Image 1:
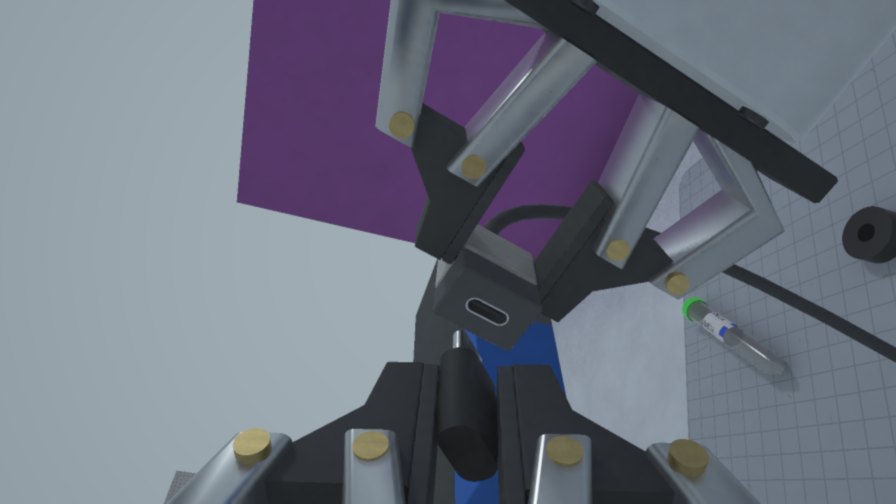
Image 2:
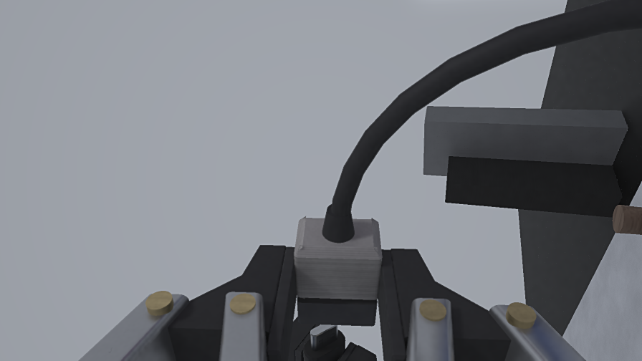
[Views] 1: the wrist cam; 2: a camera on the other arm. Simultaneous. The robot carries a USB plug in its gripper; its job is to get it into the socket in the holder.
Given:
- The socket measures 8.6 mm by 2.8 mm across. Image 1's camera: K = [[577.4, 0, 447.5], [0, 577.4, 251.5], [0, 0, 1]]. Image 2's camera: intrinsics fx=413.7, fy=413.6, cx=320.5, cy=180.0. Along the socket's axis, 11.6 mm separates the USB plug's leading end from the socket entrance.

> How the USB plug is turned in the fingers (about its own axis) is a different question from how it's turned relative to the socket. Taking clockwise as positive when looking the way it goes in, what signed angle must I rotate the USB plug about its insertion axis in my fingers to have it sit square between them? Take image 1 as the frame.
26°
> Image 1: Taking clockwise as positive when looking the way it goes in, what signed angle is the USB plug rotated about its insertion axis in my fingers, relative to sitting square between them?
-26°
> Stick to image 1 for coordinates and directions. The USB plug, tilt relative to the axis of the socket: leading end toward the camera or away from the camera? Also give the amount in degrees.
Toward, 1°
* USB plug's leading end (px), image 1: (467, 347)
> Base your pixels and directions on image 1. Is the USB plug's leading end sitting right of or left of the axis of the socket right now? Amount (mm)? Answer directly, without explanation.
Left, 3.8 mm
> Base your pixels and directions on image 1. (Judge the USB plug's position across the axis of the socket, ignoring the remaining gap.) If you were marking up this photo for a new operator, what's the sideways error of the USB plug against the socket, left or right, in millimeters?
Left, 3.8 mm
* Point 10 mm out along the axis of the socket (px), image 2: (336, 329)
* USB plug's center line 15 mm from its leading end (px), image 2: (324, 359)
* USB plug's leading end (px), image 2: (324, 327)
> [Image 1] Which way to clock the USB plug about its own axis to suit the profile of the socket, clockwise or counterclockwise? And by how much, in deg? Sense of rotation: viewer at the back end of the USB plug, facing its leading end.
Counterclockwise, 34°
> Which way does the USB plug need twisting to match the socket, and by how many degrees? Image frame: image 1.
Counterclockwise, 34°
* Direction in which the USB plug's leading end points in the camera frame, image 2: [-0.02, -0.82, -0.57]
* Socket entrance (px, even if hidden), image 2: (336, 304)
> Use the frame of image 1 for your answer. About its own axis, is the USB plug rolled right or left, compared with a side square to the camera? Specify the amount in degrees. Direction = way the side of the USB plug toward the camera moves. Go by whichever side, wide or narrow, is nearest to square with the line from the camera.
Left, 25°
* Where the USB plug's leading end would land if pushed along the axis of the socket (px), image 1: (468, 310)
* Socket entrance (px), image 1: (487, 311)
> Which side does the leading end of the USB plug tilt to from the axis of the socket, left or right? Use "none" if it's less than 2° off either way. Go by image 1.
none
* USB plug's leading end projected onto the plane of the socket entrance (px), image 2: (323, 298)
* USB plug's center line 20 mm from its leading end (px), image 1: (467, 432)
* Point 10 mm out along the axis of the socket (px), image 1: (488, 343)
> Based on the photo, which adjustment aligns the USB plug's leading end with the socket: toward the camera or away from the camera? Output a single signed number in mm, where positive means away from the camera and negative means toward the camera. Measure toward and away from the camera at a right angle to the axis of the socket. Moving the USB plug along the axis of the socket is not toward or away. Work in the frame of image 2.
-1.9
